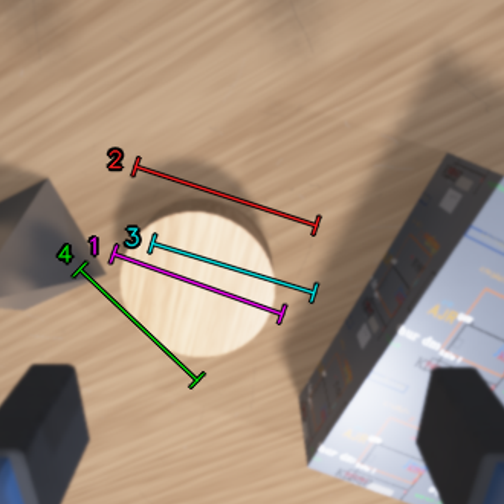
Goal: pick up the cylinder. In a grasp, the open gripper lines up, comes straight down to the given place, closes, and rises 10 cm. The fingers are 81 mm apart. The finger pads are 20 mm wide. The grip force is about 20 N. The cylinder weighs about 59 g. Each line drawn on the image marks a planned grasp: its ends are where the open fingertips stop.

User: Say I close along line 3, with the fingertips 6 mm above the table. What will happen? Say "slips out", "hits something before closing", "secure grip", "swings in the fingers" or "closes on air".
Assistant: hits something before closing
